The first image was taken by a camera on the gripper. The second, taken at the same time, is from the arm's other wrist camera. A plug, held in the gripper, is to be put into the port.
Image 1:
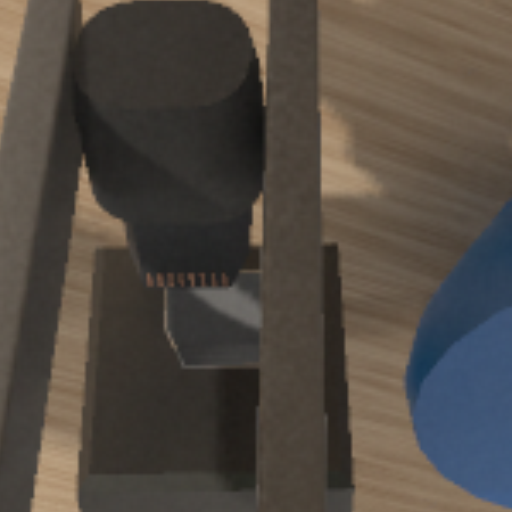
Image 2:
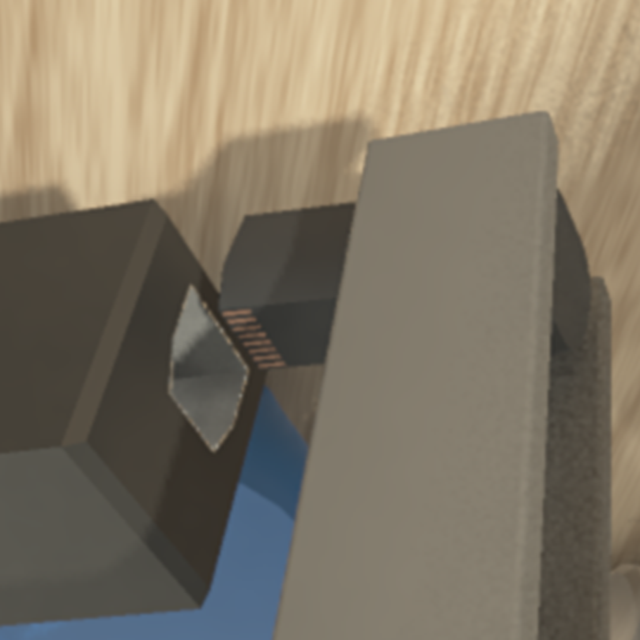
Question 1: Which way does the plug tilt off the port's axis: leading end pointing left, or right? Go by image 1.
right
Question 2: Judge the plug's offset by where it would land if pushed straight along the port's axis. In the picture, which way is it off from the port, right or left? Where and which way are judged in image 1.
left
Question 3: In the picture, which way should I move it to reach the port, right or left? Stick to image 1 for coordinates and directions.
right
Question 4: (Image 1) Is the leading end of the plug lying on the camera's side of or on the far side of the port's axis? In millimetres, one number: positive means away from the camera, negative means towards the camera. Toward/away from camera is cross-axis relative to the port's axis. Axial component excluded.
7
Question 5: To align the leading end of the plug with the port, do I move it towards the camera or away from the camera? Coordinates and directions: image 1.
towards
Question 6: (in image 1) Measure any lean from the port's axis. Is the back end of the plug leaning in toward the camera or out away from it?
toward
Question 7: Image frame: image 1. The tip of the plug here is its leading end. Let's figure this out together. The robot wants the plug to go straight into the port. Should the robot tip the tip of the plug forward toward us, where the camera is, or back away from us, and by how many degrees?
Forward toward us, 4 degrees.
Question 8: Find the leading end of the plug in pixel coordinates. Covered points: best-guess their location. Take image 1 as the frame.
[190, 243]
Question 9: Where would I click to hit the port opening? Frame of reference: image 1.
[230, 317]
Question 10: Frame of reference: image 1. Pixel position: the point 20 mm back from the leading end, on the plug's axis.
[177, 153]
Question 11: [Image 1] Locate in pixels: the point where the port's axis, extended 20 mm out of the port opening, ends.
[227, 222]
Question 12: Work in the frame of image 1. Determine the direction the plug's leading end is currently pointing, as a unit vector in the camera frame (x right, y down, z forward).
[0.05, 0.65, 0.75]
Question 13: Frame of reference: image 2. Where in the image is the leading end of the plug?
[254, 299]
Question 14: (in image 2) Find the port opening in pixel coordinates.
[206, 374]
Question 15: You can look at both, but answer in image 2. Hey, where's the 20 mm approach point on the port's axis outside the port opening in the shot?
[362, 354]
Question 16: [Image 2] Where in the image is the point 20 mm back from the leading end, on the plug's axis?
[407, 283]
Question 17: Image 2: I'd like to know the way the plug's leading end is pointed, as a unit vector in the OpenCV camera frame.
[-0.94, 0.12, 0.31]
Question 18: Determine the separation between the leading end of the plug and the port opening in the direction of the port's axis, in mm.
7
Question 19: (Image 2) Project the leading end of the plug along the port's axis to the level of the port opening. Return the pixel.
[202, 306]
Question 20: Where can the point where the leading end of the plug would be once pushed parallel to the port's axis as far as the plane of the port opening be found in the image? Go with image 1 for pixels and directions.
[192, 275]
